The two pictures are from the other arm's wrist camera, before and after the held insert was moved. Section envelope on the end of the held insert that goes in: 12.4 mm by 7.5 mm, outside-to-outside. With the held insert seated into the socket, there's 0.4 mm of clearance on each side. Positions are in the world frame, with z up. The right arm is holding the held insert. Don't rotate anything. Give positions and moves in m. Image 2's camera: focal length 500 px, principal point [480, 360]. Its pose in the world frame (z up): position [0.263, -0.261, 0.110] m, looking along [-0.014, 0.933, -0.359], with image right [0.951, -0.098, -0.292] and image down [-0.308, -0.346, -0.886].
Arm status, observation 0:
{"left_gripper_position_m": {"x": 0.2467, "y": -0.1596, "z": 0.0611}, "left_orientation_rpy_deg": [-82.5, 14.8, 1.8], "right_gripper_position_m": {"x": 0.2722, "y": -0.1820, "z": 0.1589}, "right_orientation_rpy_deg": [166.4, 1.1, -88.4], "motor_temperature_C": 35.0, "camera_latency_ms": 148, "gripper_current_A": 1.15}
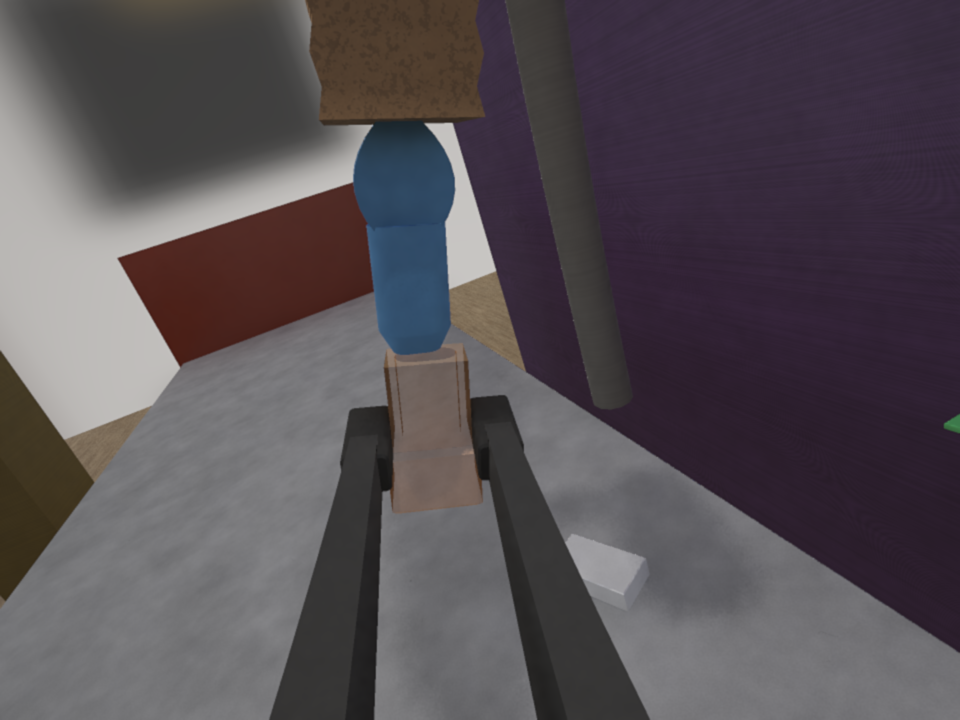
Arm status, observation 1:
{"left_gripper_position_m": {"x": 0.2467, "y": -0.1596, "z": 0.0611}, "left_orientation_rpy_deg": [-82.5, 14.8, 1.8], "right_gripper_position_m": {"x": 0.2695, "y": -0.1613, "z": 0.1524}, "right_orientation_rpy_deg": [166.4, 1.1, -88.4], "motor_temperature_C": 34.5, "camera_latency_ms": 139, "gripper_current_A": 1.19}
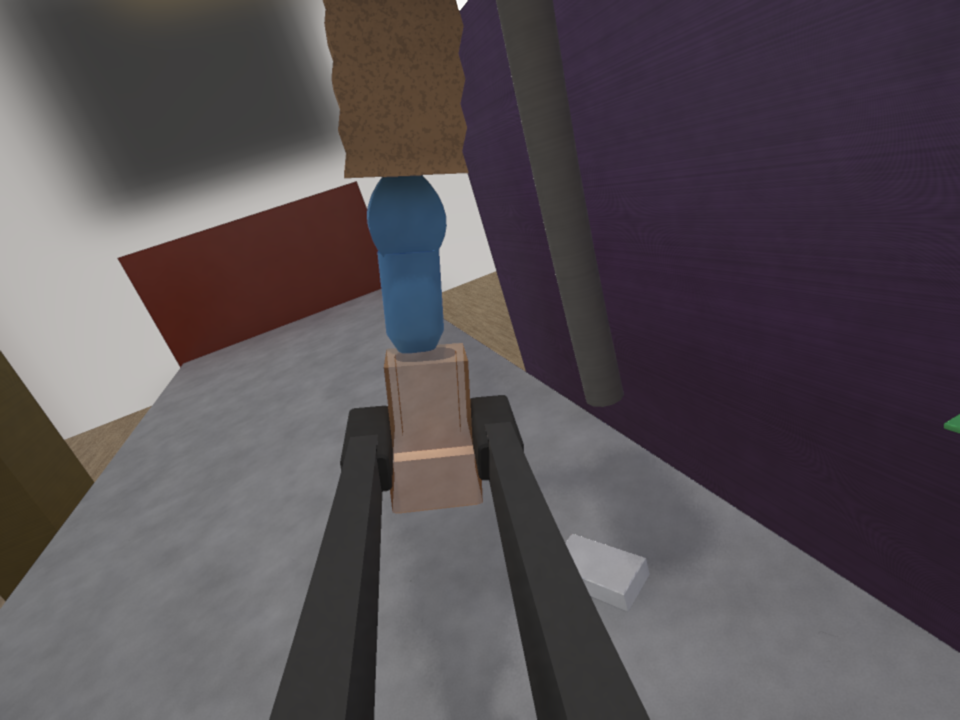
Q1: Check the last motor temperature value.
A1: 34.5 C

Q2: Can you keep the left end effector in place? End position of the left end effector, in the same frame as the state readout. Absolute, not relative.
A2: {"x": 0.2467, "y": -0.1596, "z": 0.0611}
